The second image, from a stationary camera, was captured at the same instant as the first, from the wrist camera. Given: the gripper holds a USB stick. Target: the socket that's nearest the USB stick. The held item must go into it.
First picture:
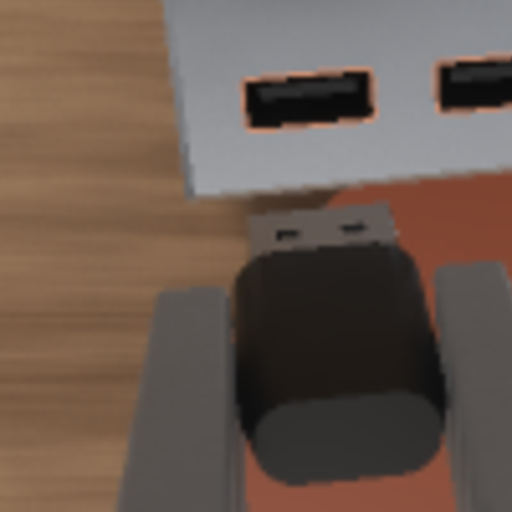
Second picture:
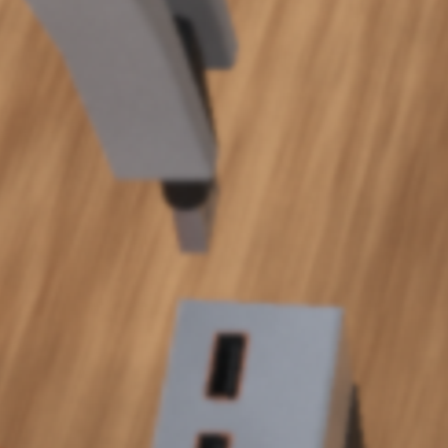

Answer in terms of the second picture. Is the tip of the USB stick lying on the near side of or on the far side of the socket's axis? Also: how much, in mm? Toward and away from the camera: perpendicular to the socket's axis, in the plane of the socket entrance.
Far side, 0.1 mm
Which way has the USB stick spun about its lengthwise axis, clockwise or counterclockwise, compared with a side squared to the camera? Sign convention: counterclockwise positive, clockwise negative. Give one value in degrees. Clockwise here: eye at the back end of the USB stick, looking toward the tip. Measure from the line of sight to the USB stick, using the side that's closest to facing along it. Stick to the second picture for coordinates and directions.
-17
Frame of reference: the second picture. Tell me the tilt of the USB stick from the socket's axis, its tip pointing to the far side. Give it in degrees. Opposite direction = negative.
1
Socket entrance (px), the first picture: [308, 100]
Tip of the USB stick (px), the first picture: [319, 233]
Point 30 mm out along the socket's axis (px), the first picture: [317, 202]
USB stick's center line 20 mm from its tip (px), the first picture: [332, 325]
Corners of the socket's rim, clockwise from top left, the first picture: [243, 81], [369, 70], [373, 118], [248, 129]
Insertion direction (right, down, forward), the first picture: [-0.07, -0.35, 0.93]
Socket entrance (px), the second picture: [226, 366]
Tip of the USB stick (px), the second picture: [200, 221]
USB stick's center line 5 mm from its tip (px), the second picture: [196, 201]
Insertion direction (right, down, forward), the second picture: [0.04, 0.61, 0.79]
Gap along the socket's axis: 37.1 mm
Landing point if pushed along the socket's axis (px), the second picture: [225, 365]
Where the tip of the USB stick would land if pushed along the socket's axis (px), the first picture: [309, 102]
